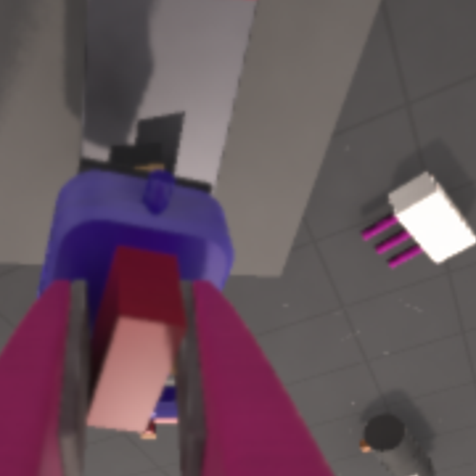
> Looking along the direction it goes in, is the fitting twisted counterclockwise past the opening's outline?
No.
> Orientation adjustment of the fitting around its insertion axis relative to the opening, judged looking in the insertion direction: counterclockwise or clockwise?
counterclockwise
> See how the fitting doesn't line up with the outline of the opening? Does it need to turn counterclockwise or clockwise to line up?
counterclockwise
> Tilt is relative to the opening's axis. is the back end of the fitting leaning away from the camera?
no
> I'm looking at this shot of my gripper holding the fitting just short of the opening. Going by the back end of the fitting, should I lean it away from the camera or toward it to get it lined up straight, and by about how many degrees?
Away from the camera, 7°
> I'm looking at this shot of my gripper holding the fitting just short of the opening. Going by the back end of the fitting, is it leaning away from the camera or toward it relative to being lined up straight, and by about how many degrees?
Toward the camera, 7°
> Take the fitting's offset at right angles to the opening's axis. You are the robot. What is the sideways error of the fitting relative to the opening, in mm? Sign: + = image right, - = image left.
-7 mm
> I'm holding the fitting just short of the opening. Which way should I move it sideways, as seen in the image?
Right.
